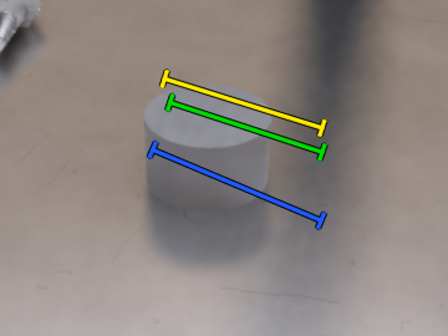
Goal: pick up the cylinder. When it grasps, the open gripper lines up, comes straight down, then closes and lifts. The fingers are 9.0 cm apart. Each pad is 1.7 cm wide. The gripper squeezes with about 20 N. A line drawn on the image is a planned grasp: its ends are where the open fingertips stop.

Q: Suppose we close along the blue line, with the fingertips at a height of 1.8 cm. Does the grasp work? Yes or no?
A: No
